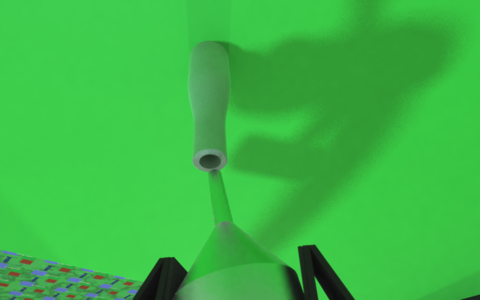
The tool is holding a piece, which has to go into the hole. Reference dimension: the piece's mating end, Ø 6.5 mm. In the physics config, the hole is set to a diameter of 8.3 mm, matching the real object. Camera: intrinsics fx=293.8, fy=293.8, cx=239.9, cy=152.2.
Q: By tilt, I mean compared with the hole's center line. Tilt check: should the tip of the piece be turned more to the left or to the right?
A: right
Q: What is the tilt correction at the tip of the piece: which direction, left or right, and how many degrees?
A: Right, 7°
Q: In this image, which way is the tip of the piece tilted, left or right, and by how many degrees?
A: Left, 7 degrees
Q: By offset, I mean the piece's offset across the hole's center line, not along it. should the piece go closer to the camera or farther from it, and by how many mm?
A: closer to the camera, 3.9 mm
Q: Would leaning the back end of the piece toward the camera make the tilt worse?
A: Yes
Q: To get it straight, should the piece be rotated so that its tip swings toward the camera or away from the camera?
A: Toward the camera
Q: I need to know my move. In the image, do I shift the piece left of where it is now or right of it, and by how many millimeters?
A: Left of it, 1.6 mm
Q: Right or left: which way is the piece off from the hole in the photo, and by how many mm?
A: Right, 1.6 mm
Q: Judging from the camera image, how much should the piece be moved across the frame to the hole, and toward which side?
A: 1.6 mm toward the left
